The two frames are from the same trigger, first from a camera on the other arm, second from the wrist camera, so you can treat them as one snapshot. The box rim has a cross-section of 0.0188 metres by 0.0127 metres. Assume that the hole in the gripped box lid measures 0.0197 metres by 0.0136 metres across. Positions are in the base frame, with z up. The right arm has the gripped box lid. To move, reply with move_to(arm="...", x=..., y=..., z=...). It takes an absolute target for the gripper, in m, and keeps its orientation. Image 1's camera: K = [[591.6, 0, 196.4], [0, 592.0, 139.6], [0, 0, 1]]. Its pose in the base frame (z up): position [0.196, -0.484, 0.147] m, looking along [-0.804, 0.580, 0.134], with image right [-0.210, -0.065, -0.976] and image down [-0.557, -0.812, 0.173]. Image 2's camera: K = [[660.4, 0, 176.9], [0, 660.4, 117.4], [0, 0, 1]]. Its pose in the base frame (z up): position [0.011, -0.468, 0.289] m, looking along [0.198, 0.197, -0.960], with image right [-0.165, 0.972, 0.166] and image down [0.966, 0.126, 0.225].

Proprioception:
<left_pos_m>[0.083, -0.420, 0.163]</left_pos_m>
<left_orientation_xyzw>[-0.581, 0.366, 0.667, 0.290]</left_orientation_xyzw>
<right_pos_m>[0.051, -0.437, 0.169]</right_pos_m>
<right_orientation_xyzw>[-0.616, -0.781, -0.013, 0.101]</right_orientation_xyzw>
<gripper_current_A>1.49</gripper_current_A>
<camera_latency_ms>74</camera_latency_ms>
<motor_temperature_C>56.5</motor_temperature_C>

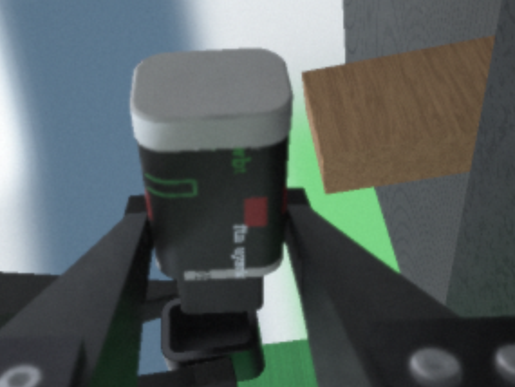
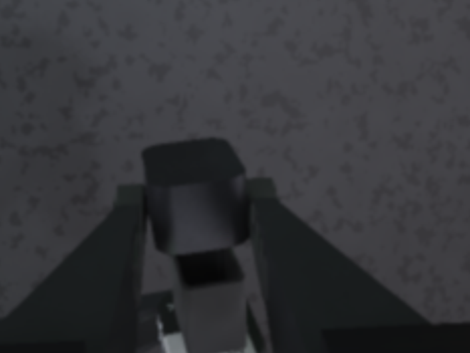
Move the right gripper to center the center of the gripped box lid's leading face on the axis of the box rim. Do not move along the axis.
move_to(arm="right", x=0.050, y=-0.435, z=0.166)
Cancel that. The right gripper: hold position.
move_to(arm="right", x=0.051, y=-0.437, z=0.169)
